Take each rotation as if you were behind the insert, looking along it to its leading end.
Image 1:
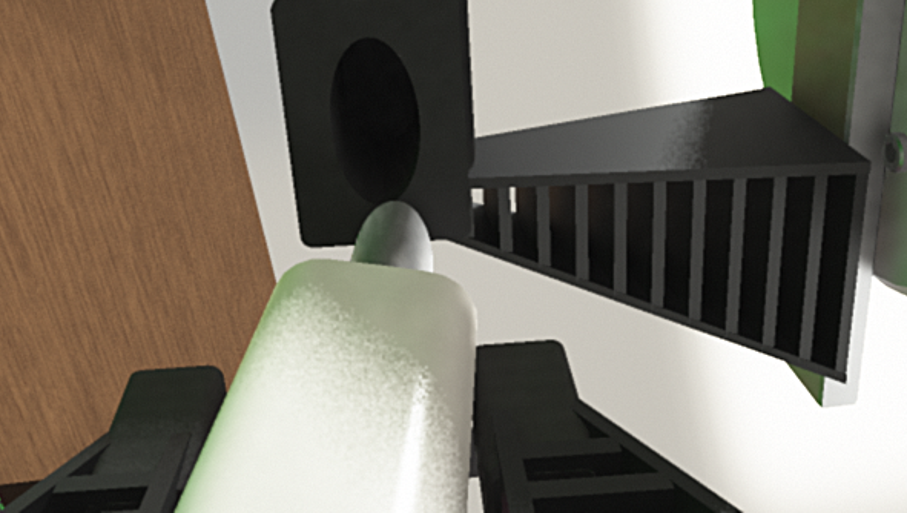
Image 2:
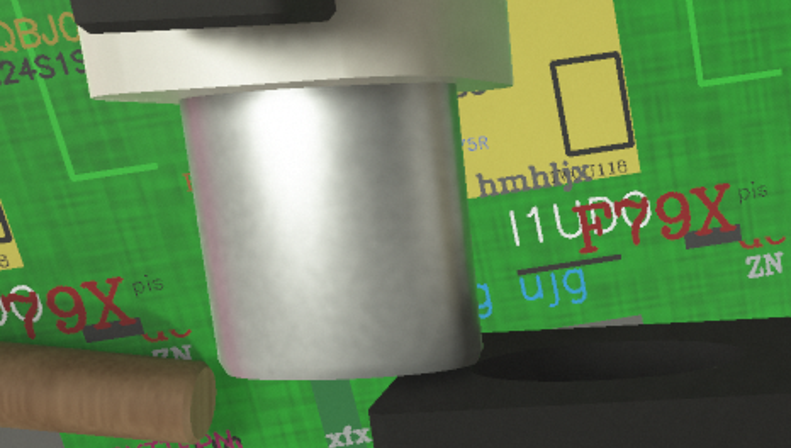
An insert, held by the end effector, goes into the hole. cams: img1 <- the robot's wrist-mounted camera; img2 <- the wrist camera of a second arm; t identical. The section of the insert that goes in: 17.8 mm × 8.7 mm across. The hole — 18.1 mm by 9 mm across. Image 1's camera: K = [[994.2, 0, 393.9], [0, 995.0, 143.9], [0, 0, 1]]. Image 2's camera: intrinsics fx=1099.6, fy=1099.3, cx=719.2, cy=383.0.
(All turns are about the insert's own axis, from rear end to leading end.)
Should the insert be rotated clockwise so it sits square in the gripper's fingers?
no
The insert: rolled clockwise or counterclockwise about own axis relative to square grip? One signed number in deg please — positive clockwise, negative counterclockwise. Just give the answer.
9
